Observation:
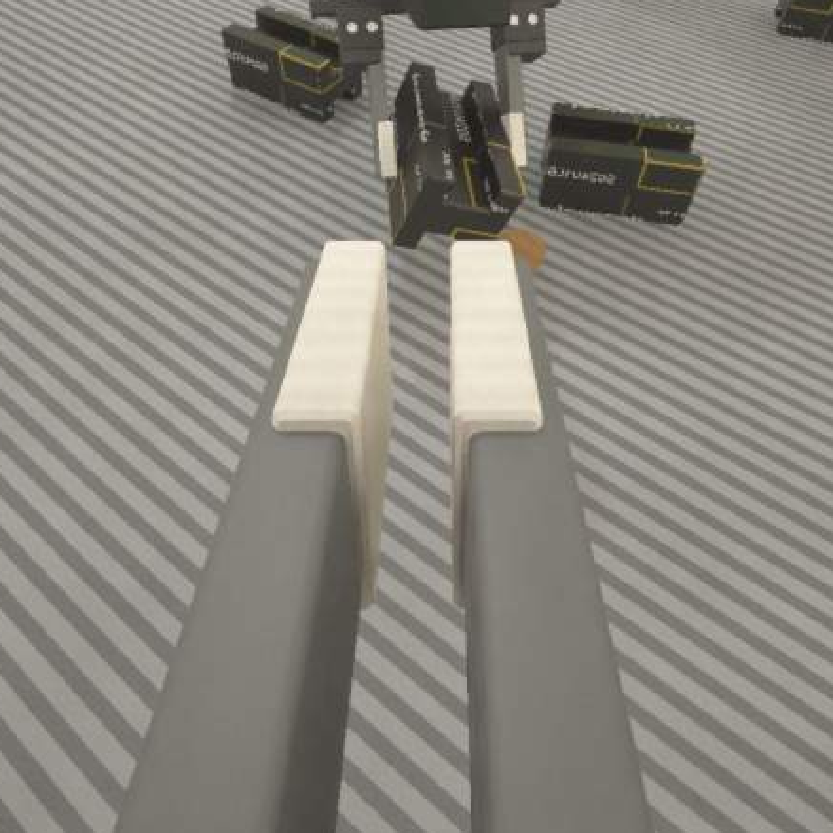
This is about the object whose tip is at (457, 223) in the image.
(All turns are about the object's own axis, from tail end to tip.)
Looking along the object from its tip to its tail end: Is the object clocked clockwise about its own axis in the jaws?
yes

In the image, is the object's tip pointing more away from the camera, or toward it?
toward

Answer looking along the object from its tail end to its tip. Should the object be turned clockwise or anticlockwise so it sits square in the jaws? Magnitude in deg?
20° clockwise

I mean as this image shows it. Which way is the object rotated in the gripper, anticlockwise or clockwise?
clockwise
